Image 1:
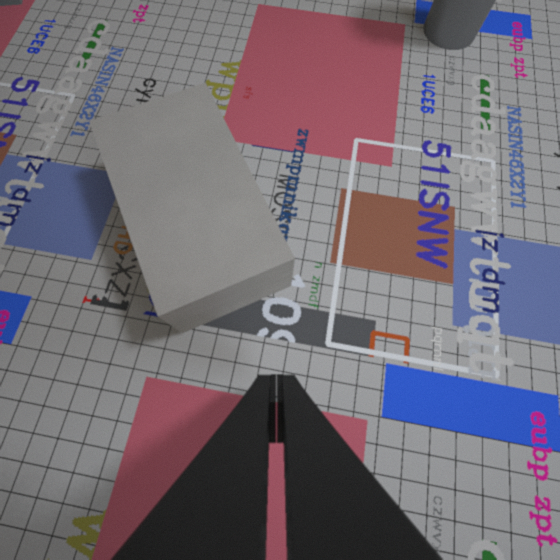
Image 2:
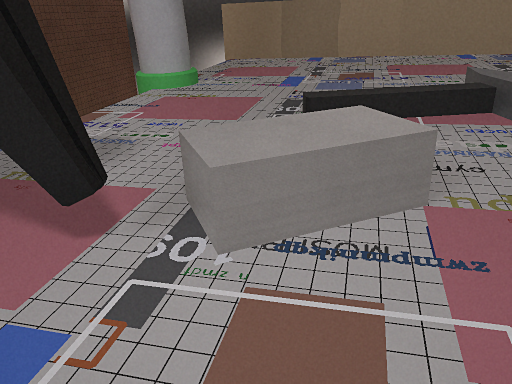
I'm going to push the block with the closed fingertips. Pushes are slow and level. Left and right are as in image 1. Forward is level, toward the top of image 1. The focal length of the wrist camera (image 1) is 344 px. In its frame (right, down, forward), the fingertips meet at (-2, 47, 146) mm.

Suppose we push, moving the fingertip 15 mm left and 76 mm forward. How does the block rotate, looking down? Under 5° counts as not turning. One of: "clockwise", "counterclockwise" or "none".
counterclockwise

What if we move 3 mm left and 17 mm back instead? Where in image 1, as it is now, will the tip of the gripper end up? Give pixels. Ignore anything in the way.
(269, 434)

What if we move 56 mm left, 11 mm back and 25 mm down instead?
(160, 415)

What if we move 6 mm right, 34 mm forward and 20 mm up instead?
(290, 301)
